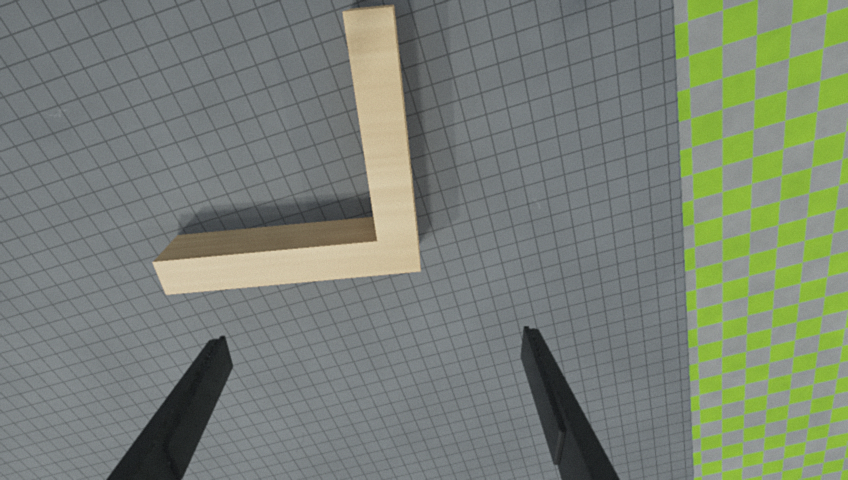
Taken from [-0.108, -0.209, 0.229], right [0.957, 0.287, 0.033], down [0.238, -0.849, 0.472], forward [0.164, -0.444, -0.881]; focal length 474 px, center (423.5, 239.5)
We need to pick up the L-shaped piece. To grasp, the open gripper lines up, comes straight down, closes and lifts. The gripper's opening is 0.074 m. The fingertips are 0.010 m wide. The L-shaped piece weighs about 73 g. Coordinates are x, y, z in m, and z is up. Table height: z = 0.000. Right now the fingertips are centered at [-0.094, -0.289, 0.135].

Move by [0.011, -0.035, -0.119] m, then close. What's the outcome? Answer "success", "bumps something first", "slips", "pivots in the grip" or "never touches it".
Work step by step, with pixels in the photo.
Open fingertips: [321, 248] and [465, 244]
Their height above the table: 0.016 m
Way in: a finger hits the L-shaped piece at [316, 269].
Answer: bumps something first
